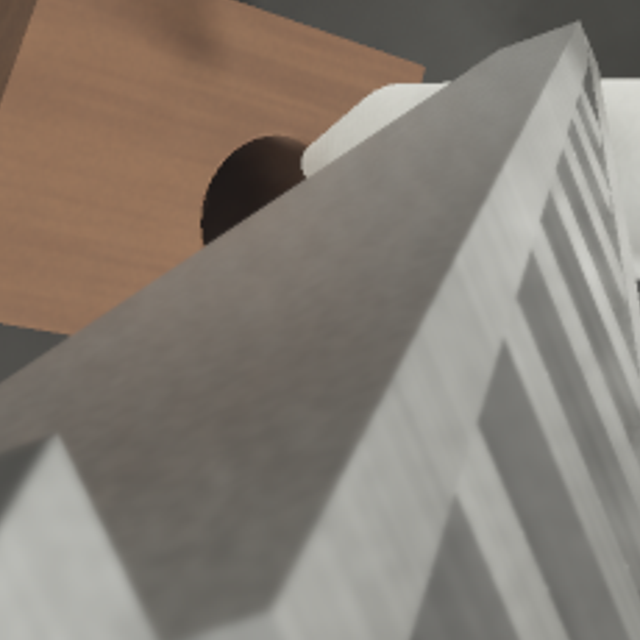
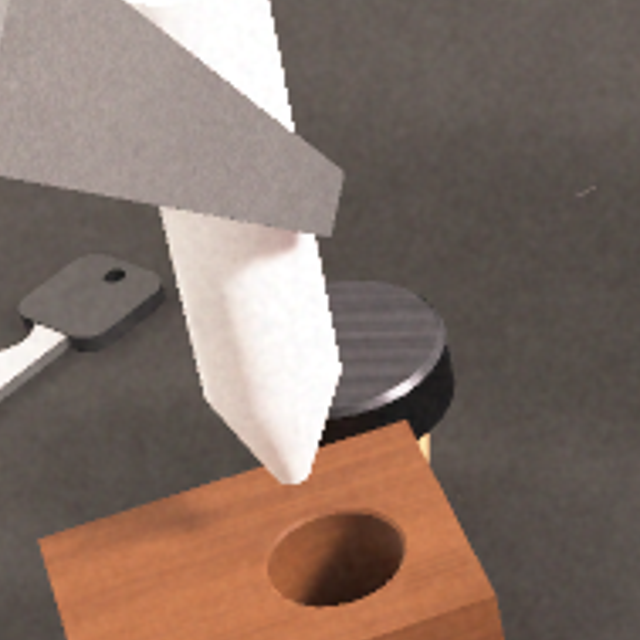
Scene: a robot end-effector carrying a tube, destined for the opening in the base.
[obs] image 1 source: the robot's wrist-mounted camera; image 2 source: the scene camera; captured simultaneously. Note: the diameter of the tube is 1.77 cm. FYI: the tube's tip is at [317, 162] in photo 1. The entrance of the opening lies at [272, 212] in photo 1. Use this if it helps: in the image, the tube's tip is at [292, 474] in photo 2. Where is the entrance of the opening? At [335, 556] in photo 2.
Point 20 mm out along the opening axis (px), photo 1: [362, 227]
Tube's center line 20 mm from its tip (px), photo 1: [423, 166]
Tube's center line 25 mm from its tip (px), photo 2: [259, 319]
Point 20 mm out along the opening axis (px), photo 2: [306, 442]
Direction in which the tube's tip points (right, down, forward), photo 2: [0.08, 0.81, 0.58]
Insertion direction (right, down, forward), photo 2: [0.10, 0.78, 0.62]
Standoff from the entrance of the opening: 11 mm
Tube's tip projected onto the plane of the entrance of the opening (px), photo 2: [307, 532]
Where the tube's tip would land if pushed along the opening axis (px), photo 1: [272, 156]
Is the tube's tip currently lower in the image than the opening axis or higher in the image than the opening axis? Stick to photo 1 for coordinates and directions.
Higher
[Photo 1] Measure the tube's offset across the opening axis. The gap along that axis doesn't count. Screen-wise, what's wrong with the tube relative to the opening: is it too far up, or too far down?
It's too far up on the screen.
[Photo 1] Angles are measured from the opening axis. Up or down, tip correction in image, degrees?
Up 2°
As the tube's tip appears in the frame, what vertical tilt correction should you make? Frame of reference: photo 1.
Tip tilted up
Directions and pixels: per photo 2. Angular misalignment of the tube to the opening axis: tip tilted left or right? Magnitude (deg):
2 degrees left
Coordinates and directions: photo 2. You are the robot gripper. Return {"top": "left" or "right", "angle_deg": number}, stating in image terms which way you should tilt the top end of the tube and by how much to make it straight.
{"top": "left", "angle_deg": 2}
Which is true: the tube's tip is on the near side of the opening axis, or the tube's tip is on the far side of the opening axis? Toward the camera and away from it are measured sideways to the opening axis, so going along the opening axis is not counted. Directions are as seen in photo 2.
Far side
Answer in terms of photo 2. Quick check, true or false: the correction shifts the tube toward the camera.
True
